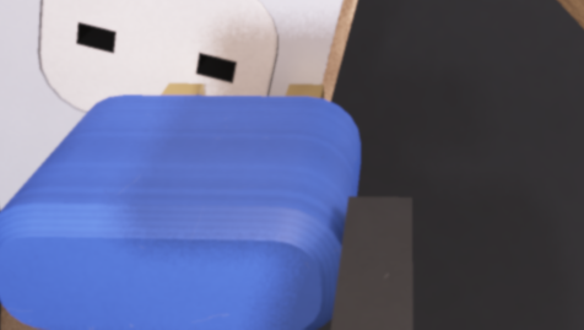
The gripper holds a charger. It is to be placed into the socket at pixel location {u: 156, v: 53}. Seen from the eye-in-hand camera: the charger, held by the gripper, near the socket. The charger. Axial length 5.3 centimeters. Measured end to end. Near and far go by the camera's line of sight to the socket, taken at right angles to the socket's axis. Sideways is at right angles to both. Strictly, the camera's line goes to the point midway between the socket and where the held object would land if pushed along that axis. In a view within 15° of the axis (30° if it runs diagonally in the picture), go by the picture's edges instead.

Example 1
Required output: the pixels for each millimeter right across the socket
5.7
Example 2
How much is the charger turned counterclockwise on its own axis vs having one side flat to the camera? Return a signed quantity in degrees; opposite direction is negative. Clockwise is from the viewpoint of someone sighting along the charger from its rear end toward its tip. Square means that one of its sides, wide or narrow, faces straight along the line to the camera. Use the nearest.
26
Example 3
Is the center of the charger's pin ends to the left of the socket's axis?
No
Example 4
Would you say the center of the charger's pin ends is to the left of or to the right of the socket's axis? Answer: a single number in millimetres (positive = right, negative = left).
17.6
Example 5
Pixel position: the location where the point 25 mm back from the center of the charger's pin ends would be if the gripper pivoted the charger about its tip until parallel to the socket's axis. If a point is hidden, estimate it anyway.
[211, 175]
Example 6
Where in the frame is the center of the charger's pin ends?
[247, 92]
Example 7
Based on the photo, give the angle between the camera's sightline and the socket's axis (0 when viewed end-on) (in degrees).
34
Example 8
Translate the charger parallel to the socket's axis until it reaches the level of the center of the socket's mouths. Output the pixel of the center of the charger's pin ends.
[248, 90]
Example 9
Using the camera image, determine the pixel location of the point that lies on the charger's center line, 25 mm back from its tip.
[215, 162]
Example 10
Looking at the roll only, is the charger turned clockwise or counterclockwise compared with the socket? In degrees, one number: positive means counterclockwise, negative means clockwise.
15
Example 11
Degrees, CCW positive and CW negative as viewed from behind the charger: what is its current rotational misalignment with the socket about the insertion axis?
15°
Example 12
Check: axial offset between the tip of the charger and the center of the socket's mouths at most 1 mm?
Yes
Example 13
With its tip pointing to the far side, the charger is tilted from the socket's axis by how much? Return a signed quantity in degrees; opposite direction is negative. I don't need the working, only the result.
5
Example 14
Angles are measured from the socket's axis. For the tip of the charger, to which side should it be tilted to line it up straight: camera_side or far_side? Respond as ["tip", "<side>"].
["tip", "camera_side"]
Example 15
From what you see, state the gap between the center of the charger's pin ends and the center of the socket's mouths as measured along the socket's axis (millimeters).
0.7
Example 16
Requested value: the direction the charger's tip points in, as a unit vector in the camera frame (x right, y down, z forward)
[0.03, -0.36, 0.93]
